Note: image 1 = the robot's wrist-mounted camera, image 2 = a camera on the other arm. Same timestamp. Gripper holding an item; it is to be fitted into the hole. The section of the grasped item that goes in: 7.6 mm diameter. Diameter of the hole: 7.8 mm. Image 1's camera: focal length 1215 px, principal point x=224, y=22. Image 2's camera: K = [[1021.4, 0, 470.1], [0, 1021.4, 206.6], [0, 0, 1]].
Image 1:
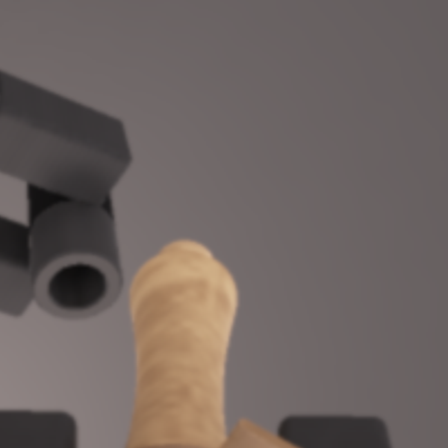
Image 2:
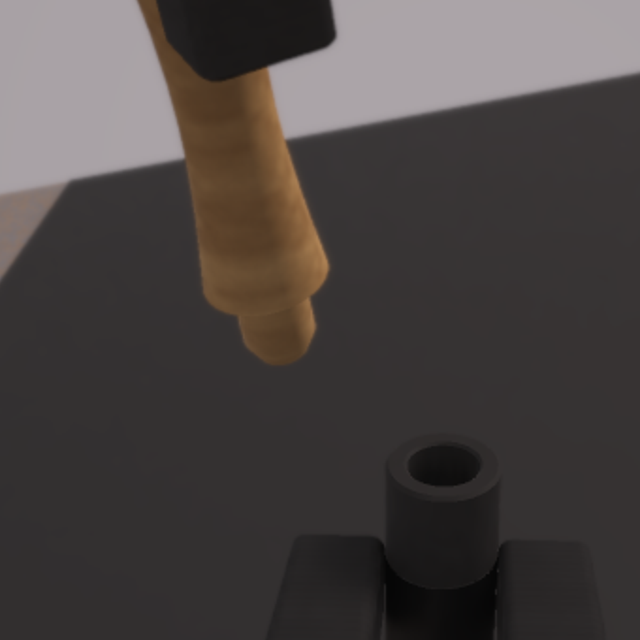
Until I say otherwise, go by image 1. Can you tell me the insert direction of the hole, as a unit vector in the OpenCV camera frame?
[-0.17, -0.48, 0.86]
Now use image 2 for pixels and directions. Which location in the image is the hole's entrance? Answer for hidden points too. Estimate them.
x=443, y=463
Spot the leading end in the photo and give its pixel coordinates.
x=283, y=348
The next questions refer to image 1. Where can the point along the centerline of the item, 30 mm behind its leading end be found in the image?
x=179, y=395
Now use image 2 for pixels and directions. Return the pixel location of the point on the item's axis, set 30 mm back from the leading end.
x=223, y=101
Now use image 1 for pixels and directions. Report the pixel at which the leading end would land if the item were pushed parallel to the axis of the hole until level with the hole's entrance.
x=173, y=207
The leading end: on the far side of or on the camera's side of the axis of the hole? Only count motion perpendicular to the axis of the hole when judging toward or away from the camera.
Camera's side
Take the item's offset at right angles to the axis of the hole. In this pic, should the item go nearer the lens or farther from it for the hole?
Farther
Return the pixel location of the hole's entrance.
x=77, y=287
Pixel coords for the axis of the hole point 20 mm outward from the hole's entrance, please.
x=88, y=396
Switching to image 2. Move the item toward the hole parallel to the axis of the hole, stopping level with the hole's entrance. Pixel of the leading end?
x=286, y=435
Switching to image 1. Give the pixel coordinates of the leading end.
x=184, y=259
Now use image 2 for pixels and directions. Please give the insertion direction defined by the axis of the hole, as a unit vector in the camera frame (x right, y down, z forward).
[-0.03, 0.94, 0.34]
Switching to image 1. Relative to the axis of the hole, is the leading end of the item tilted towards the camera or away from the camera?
Away
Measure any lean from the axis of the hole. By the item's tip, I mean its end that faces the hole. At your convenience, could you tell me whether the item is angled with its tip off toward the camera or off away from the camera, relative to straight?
Away
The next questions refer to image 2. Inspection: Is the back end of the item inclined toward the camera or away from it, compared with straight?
The back end is inclined 14° toward the camera.
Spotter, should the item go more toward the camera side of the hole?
Yes
